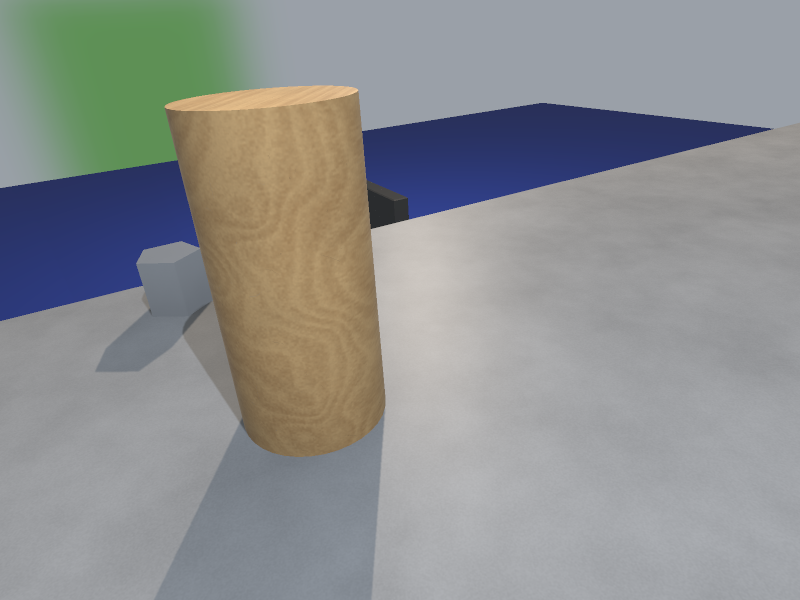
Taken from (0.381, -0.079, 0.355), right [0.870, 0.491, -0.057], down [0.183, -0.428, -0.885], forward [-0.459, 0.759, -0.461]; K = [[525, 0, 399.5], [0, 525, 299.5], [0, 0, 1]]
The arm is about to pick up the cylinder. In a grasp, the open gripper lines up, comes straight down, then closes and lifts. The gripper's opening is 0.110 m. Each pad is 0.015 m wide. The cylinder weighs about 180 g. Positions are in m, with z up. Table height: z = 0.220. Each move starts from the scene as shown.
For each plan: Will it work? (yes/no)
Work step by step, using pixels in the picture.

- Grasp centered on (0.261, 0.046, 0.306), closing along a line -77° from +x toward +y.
Open fingertips: (169, 272) and (340, 163)
Their height above the table: 0.086 m
Way in: clear.
The fingers overlap it by 0.032 m from their tips.
Width at the pads: 0.057 m
Once gripped, the pads press on it head-on.
Weight: about 180 g
Center of mass: (293, 273), 0.001 m horizontally from the middle of where it's gripped
The pads can hold that.
Answer: yes

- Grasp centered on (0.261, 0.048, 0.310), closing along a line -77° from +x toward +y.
Open fingertips: (173, 255) and (342, 153)
Their height above the table: 0.090 m
Way in: clear.
The fingers overlap it by 0.029 m from their tips.
Width at the pads: 0.056 m
Once gripped, the pads press on it head-on.
Weight: about 180 g
Center of mass: (293, 273), 0.001 m horizontally from the middle of where it's gripped
The pads can hold that.
Answer: yes

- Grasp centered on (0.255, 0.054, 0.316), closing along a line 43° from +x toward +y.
Open fingertips: (100, 185) and (433, 148)
Their height above the table: 0.096 m
Way in: clear.
The fingers overlap it by 0.023 m from their tips.
Width at the pads: 0.056 m
Once gripped, the pads press on it head-on.
Weight: about 180 g
Center of mass: (293, 273), 0.007 m horizontally from the middle of where it's gripped
The pads can hold that.
Answer: yes

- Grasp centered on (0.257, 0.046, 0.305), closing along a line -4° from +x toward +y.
Open fingertips: (168, 189) and (409, 229)
Their height above the table: 0.085 m
Way in: clear.
The fingers overlap it by 0.034 m from their tips.
Width at the pads: 0.056 m
Once gripped, the pads press on it head-on.
Weight: about 180 g
Center of mass: (293, 273), 0.003 m horizontally from the middle of where it's gripped
The pads can hold that.
Answer: yes

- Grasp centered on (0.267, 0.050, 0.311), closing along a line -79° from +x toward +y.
Open fingertips: (187, 249) and (362, 149)
Their height above the table: 0.091 m
Way in: clear.
The fingers overlap it by 0.028 m from their tips.
Width at the pads: 0.056 m
Once gripped, the pads press on it head-on.
Weight: about 180 g
Center of mass: (293, 273), 0.007 m horizontally from the middle of where it's gripped
The pads can hold that.
Answer: yes
